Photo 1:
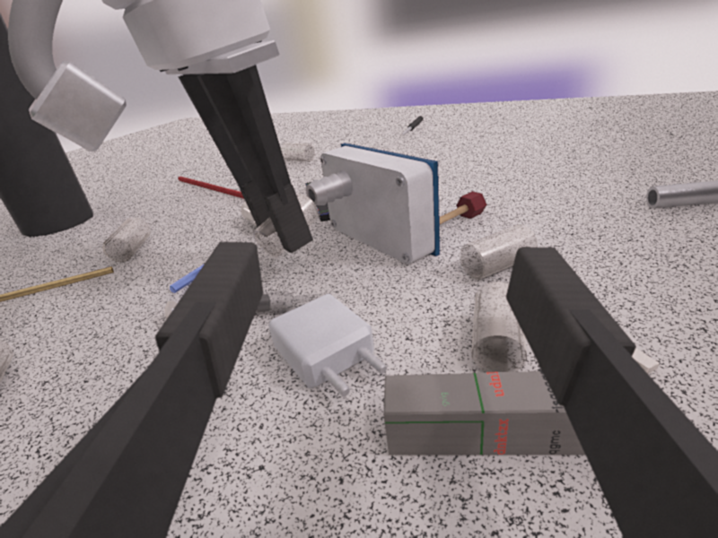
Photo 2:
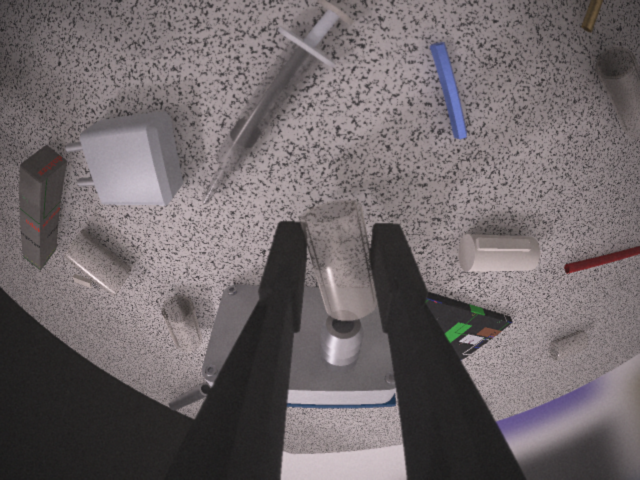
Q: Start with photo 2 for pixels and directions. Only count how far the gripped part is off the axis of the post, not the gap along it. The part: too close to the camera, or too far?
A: Too far
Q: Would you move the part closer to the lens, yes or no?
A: Yes
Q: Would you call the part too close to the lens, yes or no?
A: No
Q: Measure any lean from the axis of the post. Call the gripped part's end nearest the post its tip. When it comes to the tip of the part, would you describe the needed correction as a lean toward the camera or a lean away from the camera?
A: Away
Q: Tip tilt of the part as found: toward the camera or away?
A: As found, the tip is tilted 13° toward the camera.
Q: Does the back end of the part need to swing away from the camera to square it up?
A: No
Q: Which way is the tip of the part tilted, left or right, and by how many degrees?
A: Right, 16 degrees
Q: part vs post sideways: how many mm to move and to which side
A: 2.4 mm, left
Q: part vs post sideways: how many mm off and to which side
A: 2.4 mm, right
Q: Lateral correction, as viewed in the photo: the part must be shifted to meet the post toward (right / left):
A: Left
